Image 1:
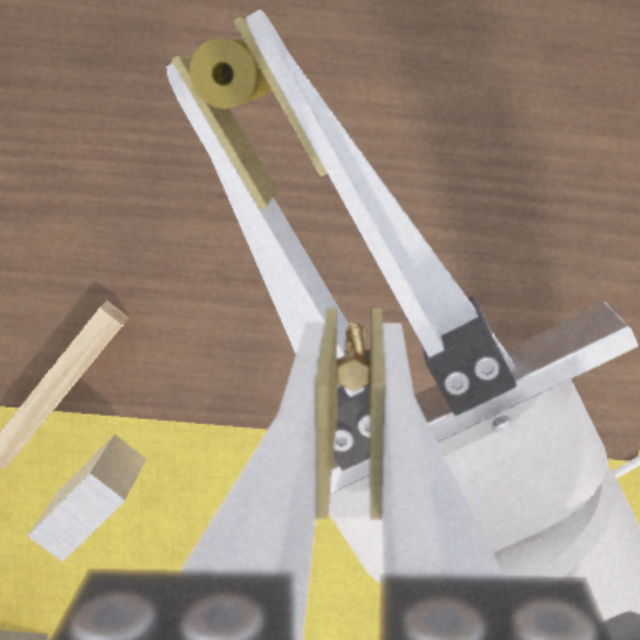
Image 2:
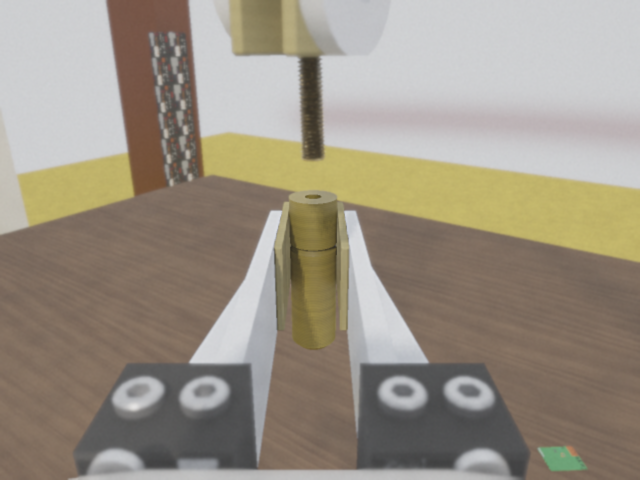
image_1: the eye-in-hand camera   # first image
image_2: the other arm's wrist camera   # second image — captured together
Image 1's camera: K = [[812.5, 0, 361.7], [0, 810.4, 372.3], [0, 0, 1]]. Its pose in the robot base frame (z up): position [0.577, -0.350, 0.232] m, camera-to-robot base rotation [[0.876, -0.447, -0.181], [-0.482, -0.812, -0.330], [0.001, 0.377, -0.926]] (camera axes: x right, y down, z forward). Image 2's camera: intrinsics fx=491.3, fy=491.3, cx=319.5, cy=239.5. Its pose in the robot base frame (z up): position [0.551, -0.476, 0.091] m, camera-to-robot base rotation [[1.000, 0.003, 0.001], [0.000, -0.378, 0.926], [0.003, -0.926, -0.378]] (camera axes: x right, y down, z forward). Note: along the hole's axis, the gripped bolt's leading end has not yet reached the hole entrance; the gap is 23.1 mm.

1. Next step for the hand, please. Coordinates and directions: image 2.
Swing the gripped bolt's back end 2.9° away from the camera, pivoting on its tip. Move the gripped bolt 57 mm away from the camera. Then slide it straight in.
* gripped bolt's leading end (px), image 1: [355, 331]
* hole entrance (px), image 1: [222, 73]
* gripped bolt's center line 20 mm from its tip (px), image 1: [353, 371]
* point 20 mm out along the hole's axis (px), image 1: [204, 76]
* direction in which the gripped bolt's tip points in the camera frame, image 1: [0.01, -0.42, 0.91]
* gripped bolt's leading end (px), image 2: [313, 158]
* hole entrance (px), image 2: [313, 196]
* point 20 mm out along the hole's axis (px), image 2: [312, 125]
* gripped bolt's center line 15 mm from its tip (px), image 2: [309, 59]
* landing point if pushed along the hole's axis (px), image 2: [313, 287]
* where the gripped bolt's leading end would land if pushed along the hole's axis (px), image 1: [356, 299]
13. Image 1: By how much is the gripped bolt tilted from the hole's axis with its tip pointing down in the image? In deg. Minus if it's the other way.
-3.4
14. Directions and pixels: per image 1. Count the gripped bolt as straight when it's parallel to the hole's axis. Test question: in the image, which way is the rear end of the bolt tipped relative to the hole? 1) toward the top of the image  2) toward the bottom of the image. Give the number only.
2
